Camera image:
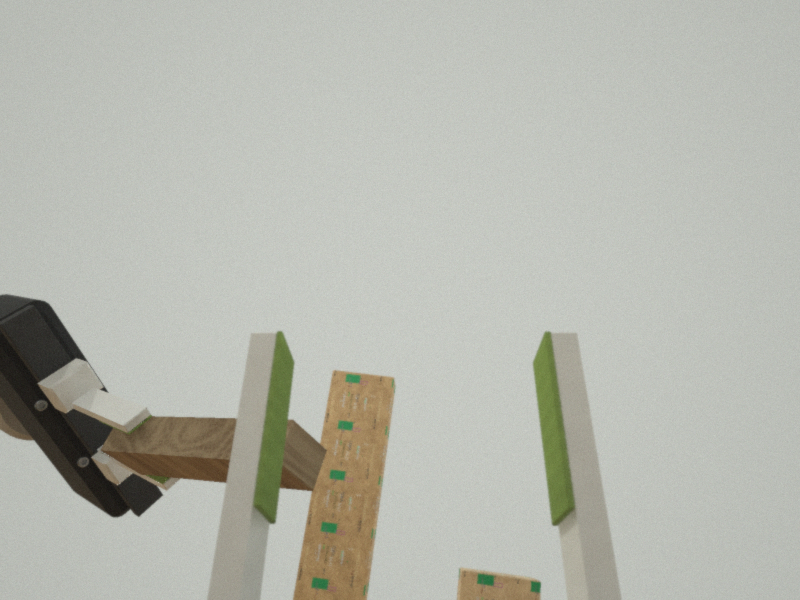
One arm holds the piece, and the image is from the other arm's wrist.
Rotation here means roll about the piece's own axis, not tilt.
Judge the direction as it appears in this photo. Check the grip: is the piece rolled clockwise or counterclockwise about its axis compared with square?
Counterclockwise
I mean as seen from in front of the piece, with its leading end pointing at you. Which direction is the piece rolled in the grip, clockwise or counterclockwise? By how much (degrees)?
Counterclockwise, 19.4°
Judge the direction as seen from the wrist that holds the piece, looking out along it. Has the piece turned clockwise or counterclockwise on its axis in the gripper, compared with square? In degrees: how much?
Clockwise, 19.4°
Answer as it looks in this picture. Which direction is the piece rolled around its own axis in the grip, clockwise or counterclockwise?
Counterclockwise
